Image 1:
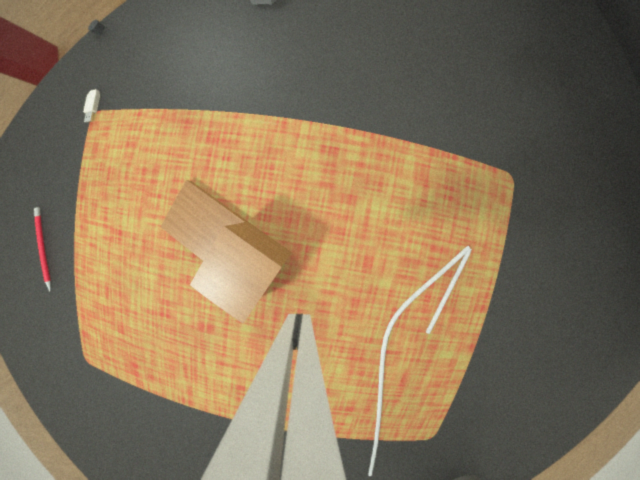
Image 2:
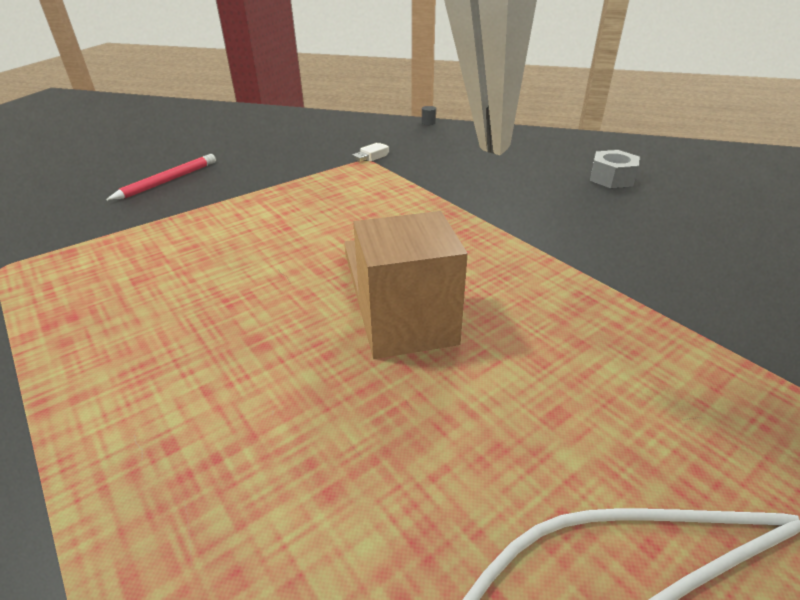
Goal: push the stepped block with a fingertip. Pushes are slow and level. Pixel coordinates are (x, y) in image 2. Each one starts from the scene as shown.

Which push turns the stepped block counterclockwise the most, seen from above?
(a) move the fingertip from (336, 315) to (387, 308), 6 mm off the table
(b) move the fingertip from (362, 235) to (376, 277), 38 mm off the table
(b)
